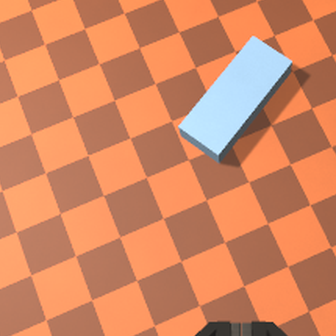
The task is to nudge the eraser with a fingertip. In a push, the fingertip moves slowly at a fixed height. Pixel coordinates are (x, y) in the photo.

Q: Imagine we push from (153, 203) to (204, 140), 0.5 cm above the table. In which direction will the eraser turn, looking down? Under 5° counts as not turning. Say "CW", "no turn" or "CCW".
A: no turn
